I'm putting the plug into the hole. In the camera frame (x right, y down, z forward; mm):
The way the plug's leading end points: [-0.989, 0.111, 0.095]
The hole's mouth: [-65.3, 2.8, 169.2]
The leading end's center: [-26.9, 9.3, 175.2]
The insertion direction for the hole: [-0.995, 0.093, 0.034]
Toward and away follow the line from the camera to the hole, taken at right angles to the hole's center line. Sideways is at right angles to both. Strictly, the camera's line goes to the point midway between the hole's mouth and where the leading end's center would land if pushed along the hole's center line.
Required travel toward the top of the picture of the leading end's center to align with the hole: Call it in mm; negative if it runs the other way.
10
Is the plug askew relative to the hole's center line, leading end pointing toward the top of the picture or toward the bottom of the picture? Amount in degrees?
down, 1°
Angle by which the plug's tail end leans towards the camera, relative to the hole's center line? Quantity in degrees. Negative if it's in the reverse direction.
3
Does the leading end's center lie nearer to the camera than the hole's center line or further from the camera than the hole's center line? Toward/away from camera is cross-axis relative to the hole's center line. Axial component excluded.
further
